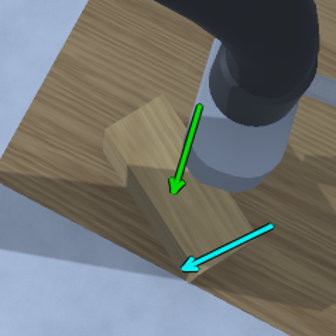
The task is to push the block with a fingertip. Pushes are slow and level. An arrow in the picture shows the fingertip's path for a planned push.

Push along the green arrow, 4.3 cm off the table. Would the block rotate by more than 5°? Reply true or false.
true
